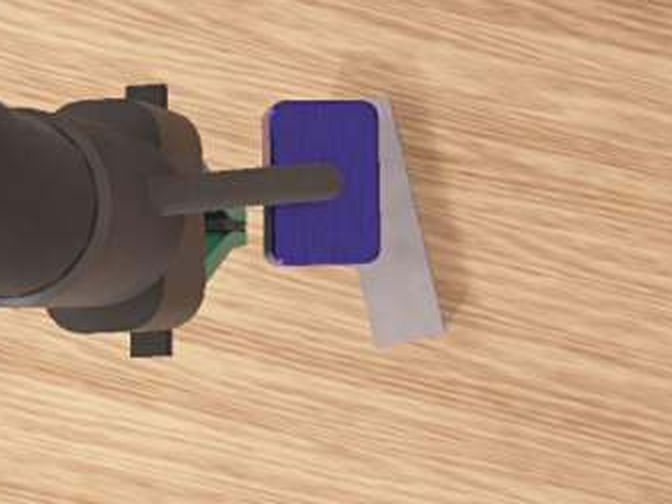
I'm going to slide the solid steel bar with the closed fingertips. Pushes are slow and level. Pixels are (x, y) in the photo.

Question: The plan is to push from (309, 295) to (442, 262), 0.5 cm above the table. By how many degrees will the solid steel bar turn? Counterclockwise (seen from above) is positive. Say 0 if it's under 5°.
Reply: 44
